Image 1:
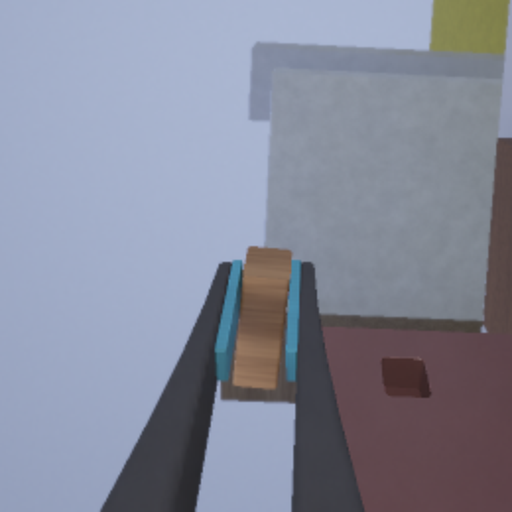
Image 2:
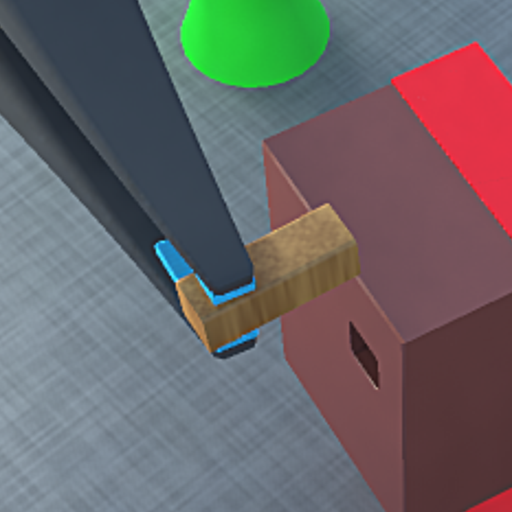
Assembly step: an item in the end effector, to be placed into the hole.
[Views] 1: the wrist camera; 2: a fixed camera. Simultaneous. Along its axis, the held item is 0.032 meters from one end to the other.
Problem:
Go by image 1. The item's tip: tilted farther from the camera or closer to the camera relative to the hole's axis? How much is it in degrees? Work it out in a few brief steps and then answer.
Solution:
If it were straight, the item would be seen about 43° from end-on
It's seen about 44° from end-on
Its back end leans 44 - 43 = 1° farther from the camera, so its tip points closer to the camera
=> 1° closer

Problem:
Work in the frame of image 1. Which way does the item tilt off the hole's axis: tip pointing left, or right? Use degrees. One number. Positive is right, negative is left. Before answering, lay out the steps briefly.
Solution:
Tip at (256, 368)
30 mm back along its center line: (267, 268)
If it were straight, that would be at (259, 268)
The difference has a component of 7.4 px right
At about 4.19 px/mm, that's 7.4 / 4.19 = 1.8 mm
Its back end leans asin(1.8 / 30) = 3° that way, so its tip points left
=> -3

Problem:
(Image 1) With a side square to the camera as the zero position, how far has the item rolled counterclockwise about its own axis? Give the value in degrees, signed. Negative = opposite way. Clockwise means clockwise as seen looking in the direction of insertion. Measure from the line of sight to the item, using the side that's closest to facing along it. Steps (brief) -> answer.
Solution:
Across its tip, its midline runs from (235, 366) to (278, 370)
Square to the camera, that would run from (235, 366) to (278, 370)
So it's rolled about 0°
=> 0

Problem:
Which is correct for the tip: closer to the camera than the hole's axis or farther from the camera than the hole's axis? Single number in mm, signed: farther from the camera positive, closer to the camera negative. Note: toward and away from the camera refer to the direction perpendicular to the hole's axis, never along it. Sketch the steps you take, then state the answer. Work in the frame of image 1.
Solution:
Image 1: tip at (256, 368), hole at (405, 376)
Image 2: tip at (344, 238), hole at (363, 356)
Let g be the gap along the axis, d the offset away from image 1's camera, and s the offset to the right in image 1
s ≈ -37.7 mm
In image 1 it looks -6.7 mm out along the axis: 0.69 g + 0.71 d + 0.12 s = -6.7
In image 2 it looks -6.0 mm out along the axis: 0.97 g - 0.11 d + 0.23 s = -6.0
Solving: g = 2.2 mm, d = -5.2 mm
=> -5.2
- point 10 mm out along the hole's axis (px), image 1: (409, 345)
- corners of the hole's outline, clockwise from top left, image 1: (380, 356), (423, 358), (432, 397), (385, 395)
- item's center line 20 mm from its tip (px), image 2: (249, 288)
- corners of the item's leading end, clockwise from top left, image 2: (326, 200), (356, 241), (361, 276), (332, 236)
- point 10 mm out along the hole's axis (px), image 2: (320, 376)
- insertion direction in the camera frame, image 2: [0.87, -0.43, 0.23]
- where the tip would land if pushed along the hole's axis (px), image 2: (354, 233)
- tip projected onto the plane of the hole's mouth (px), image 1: (256, 375)
